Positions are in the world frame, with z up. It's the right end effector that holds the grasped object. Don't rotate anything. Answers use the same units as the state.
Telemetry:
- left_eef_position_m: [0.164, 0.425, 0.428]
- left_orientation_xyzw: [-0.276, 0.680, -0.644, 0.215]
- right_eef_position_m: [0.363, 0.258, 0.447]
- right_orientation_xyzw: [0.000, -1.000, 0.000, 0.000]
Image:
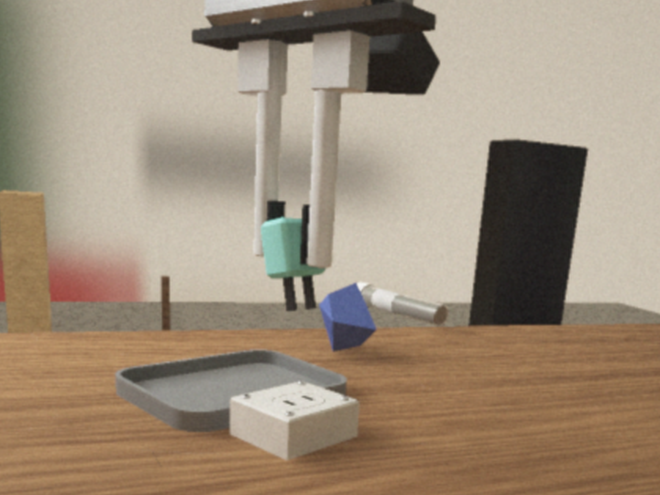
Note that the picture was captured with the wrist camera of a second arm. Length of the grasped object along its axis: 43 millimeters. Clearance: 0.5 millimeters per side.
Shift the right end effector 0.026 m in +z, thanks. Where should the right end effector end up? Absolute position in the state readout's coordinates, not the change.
[0.363, 0.258, 0.473]
